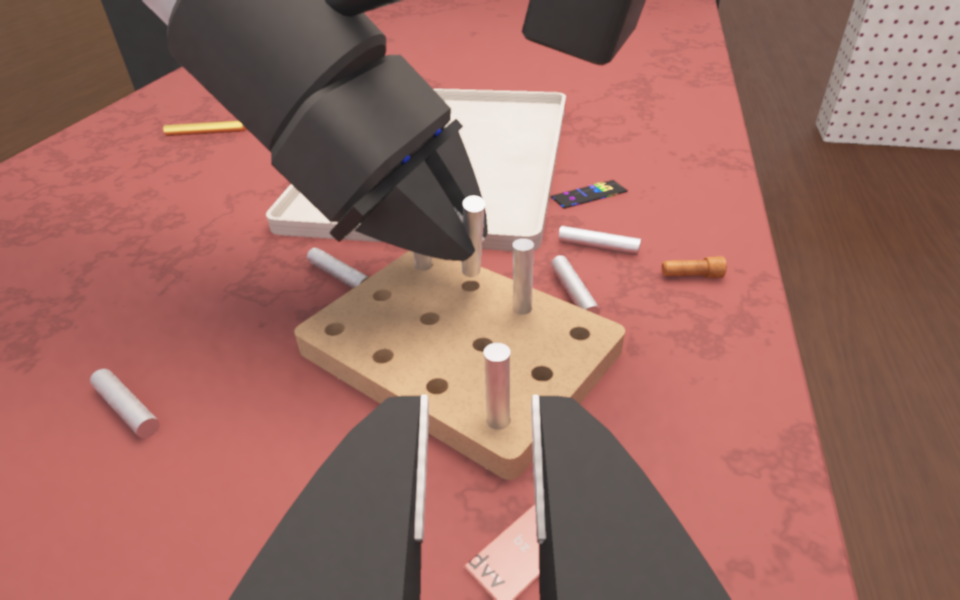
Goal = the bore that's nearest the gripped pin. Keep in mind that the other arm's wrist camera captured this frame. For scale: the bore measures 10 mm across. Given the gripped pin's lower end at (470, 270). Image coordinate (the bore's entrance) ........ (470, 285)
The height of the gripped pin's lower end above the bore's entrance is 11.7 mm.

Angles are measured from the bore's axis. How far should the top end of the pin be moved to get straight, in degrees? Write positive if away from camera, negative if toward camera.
+16°
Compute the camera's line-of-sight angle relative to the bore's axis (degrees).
53 degrees
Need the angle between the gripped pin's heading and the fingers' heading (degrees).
58 degrees
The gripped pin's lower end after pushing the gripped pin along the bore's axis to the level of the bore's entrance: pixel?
(471, 288)
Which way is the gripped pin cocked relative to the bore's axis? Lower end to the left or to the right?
Left
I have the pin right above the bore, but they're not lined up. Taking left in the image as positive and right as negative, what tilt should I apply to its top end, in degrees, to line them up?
4°
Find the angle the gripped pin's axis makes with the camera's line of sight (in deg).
39 degrees
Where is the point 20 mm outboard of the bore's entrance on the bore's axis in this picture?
(469, 254)
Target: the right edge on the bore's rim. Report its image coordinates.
(480, 285)
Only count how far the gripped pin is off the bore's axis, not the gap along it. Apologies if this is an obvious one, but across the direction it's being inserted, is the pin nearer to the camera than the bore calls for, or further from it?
nearer
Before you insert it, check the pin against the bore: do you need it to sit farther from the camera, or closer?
Farther
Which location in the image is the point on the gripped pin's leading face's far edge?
(470, 262)
